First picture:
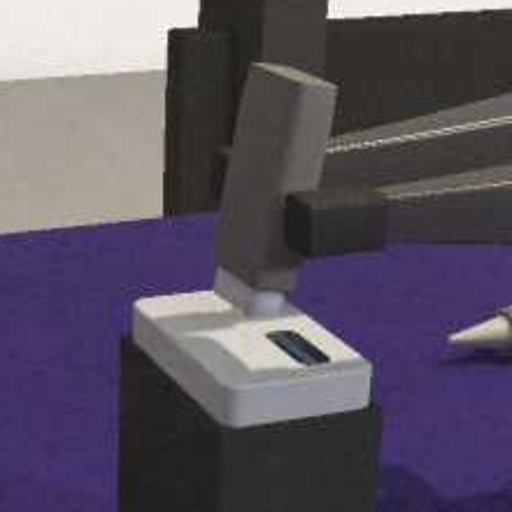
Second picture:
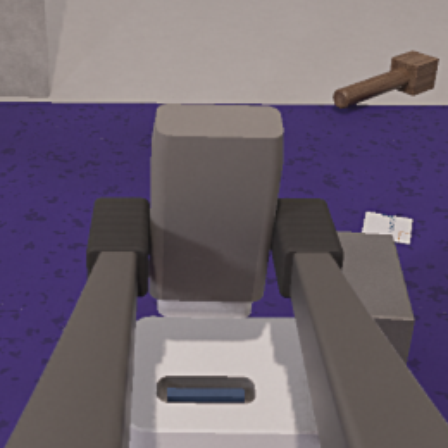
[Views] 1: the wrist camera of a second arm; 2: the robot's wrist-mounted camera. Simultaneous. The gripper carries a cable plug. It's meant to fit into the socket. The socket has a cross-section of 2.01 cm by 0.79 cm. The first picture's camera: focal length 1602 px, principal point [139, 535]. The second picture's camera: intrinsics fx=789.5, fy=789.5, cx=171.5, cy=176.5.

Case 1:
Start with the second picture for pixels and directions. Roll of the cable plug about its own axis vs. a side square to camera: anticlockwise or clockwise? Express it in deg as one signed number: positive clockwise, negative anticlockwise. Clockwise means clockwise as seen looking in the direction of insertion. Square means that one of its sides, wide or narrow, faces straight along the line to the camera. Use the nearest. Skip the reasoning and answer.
-5

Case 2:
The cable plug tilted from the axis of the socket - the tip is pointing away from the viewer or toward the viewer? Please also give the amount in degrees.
away, 10°

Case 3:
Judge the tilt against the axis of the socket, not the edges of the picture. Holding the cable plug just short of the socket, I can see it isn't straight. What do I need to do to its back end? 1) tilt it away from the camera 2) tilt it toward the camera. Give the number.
1

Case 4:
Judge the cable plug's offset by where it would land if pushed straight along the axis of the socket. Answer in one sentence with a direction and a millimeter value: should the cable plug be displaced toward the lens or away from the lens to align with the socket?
It should be displaced 13.2 mm toward the lens.

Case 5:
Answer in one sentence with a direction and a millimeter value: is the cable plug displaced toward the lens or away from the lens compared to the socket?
It is displaced 13.2 mm away from the lens.

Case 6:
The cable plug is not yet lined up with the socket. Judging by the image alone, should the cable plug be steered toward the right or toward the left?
Toward the right

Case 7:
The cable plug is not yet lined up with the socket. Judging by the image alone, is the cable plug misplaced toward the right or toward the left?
Toward the left

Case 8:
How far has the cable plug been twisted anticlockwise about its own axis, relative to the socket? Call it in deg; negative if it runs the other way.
1

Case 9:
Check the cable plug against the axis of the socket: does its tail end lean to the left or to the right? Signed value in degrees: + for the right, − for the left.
2

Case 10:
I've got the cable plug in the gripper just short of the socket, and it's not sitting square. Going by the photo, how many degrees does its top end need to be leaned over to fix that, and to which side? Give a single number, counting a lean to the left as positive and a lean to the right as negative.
2°
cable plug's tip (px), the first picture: [244, 305]
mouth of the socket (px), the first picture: [297, 347]
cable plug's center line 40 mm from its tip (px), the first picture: [285, 111]
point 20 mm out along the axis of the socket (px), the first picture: [303, 257]
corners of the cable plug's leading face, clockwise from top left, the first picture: [208, 290], [239, 292], [281, 321], [249, 319]
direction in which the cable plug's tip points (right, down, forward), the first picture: [-0.18, 0.90, 0.39]
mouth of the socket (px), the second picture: [206, 389]
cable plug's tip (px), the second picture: [204, 304]
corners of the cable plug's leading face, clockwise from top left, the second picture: [157, 290], [249, 292], [251, 319], [157, 317]
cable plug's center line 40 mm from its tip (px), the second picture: [216, 154]
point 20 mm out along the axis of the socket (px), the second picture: [208, 310]
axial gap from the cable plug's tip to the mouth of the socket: 11.1 mm
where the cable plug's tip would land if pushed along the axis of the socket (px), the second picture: [202, 345]
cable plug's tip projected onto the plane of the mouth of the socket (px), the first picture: [241, 355]
